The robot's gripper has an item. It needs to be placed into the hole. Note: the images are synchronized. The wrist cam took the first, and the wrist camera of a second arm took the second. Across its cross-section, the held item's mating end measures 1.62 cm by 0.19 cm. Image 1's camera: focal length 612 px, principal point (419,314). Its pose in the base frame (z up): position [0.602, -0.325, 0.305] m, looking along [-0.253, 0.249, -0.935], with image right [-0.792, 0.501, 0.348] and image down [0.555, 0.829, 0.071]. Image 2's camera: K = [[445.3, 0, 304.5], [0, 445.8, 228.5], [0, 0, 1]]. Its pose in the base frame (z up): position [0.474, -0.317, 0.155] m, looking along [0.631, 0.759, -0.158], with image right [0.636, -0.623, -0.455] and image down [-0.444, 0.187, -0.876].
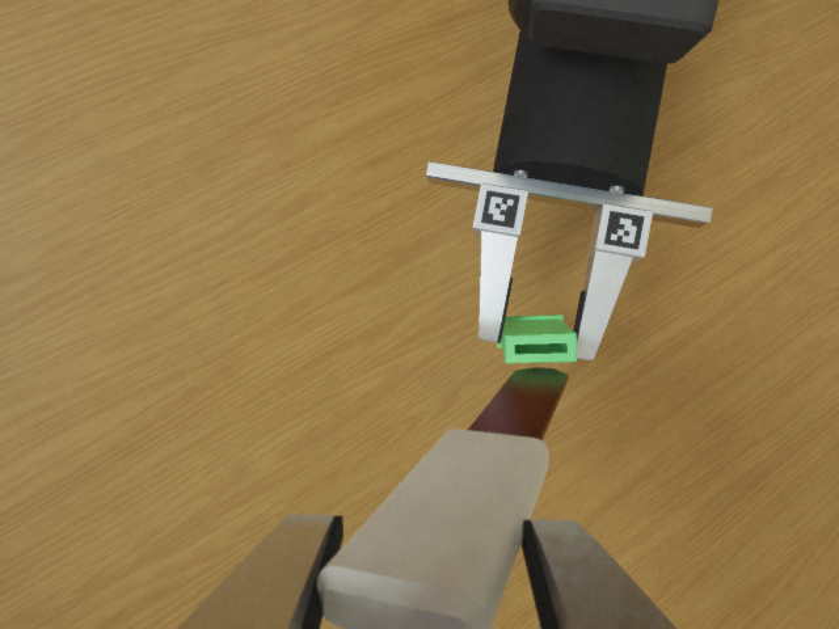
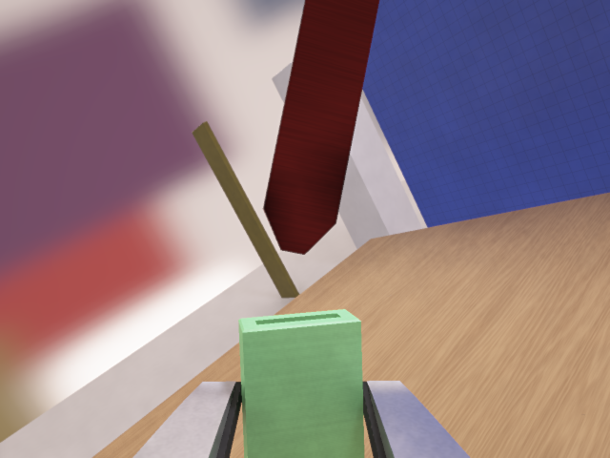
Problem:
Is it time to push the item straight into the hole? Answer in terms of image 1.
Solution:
Not yet. Tilt the item's back end 14° right and 3° up in the image, pivoting on its tip. Twist it 3° counterclockwise, as seen from its back end. Shift the item 4 mm up in the image. Then guide it straight in.
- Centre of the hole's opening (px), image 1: (540,348)
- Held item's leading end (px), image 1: (544,369)
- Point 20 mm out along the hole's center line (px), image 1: (547,359)
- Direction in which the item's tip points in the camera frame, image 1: [0.33, -0.15, 0.93]
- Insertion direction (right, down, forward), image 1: [0.10, -0.10, 0.99]
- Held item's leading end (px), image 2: (292,252)
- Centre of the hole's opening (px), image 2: (298,318)
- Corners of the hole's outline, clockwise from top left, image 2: (254,320), (336,313), (341,317), (256,324)
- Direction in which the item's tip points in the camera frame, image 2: [-0.19, 0.98, -0.04]
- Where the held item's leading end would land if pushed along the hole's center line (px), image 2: (294,313)
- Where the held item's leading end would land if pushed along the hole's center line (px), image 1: (540,361)

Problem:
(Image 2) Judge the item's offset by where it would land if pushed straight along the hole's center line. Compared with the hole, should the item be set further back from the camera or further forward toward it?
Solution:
Further forward
